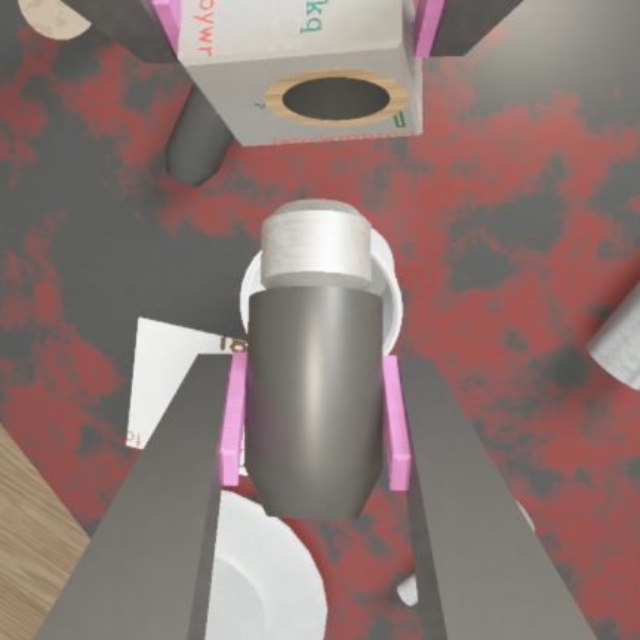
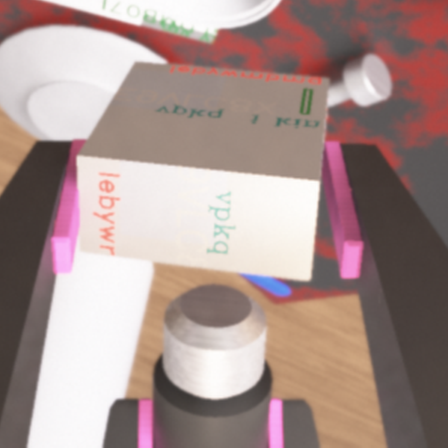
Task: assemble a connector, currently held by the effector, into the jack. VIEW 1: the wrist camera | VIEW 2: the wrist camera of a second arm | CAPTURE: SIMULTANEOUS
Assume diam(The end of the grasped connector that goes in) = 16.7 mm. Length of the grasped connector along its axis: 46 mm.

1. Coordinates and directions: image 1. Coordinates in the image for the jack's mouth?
(335, 99)
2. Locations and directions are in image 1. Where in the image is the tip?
(316, 210)
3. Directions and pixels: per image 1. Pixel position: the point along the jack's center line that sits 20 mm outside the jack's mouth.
(334, 222)
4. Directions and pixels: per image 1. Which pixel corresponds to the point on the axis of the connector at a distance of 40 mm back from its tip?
(312, 477)
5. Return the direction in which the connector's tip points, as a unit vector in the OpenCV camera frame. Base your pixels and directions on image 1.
[0.03, -0.97, 0.23]
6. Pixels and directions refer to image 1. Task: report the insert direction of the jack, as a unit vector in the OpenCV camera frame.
[0.03, -0.97, 0.23]
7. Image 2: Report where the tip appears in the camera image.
(215, 305)
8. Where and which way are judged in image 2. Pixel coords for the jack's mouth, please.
(237, 211)
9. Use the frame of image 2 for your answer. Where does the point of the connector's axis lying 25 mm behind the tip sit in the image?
(210, 425)
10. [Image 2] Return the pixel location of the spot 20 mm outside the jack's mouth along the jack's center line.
(232, 318)
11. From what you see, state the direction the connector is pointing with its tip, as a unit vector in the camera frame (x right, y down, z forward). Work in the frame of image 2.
[0.02, -0.92, -0.38]
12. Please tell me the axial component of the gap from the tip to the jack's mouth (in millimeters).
17.9 mm
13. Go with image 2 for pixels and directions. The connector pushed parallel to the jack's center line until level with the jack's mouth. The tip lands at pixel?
(219, 209)
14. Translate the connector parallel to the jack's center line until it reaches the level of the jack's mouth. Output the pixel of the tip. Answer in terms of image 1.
(318, 101)
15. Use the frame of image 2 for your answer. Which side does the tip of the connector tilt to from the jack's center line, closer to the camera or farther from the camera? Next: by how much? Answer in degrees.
0.0°
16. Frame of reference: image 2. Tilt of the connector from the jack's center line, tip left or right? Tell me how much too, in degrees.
0.0°
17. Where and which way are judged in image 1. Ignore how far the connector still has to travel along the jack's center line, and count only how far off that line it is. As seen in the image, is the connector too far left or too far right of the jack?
Too far left
